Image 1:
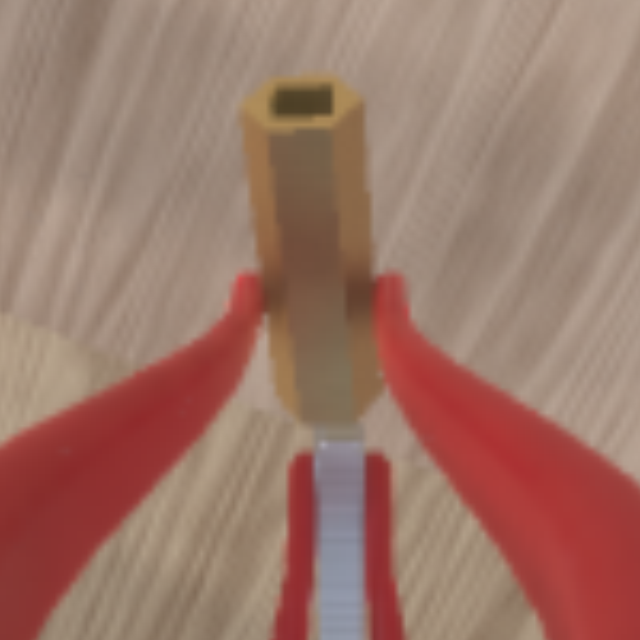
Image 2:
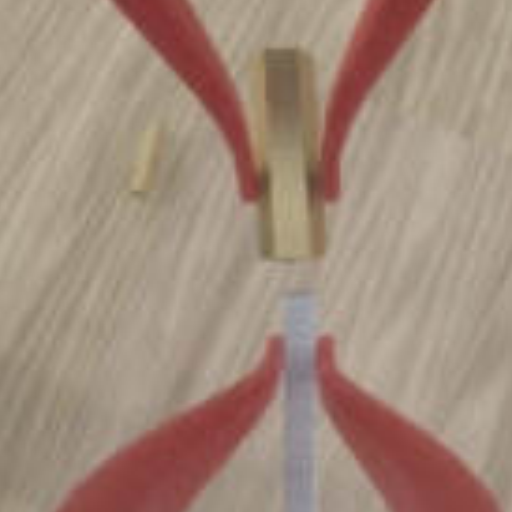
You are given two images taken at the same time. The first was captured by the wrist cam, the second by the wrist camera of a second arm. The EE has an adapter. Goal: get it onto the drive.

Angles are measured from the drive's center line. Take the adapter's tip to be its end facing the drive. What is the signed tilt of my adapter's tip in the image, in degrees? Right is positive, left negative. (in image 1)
3.7°
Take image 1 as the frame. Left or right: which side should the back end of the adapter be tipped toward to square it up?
Right
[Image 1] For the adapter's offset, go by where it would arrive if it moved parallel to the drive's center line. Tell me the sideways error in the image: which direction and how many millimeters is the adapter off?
Left, 1.2 mm
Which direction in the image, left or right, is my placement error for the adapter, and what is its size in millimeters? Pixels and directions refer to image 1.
Left, 1.2 mm
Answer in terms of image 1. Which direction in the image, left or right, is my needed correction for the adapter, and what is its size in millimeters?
Right, 1.2 mm
